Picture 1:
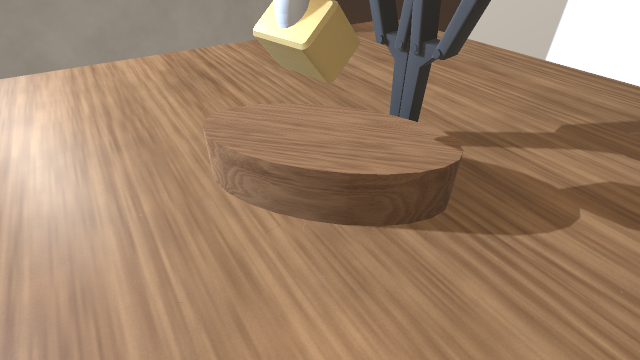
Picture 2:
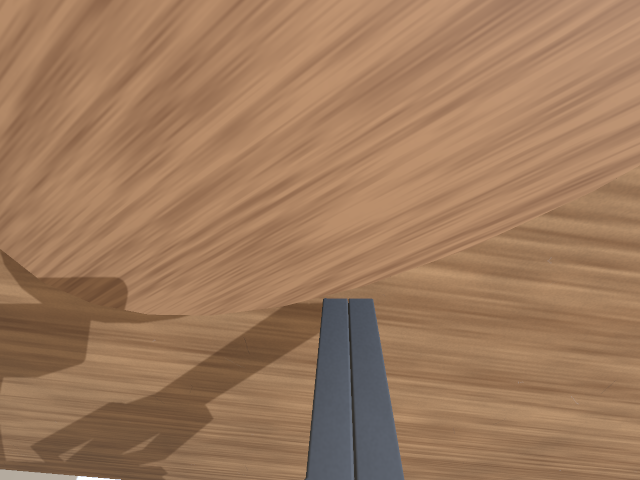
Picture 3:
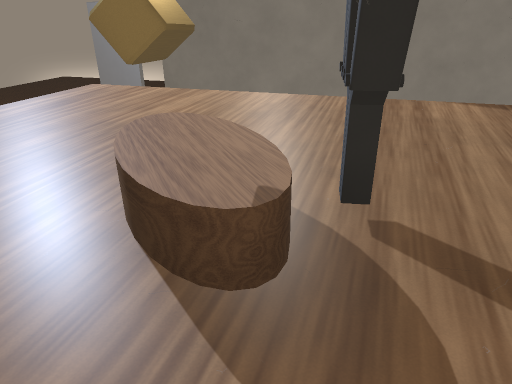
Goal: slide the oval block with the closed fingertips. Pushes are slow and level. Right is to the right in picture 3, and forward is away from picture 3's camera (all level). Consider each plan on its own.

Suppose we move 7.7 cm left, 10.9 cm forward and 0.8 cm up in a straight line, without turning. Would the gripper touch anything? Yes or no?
No

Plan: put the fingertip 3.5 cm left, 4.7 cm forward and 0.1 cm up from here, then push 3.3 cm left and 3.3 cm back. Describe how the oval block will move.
It slides along with almost no turn.

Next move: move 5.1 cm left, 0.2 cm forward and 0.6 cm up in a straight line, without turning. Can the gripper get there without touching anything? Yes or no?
No

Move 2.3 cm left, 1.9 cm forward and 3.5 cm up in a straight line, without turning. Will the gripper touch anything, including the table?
No.

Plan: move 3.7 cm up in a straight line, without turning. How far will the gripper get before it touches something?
All the way

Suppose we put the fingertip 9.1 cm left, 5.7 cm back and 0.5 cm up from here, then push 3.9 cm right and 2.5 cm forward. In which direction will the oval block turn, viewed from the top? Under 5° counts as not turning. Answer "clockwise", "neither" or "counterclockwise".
counterclockwise

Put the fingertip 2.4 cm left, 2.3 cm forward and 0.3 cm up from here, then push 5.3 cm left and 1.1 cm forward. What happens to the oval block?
It slides, and turns counterclockwise by about 30° (seen from above).

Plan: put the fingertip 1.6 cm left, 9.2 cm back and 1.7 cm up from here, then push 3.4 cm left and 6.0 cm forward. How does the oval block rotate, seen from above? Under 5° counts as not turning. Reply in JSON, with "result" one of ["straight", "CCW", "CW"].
{"result": "straight"}
